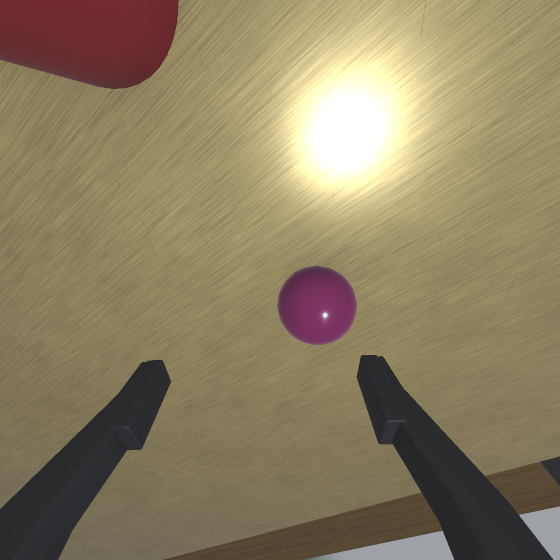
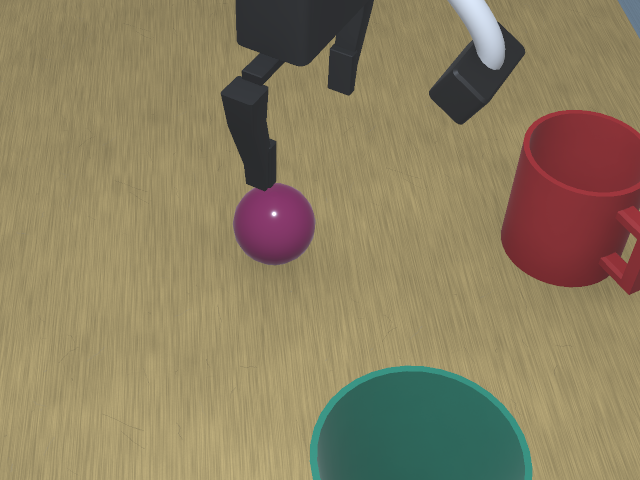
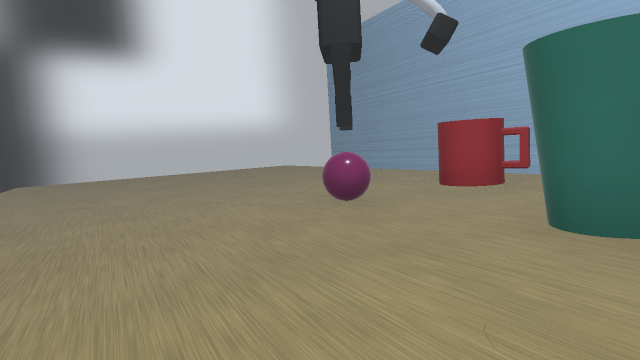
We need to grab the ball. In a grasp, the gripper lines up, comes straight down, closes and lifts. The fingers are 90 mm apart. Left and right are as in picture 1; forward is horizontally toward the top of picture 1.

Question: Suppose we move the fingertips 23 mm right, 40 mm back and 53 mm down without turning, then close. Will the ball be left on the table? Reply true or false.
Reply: true
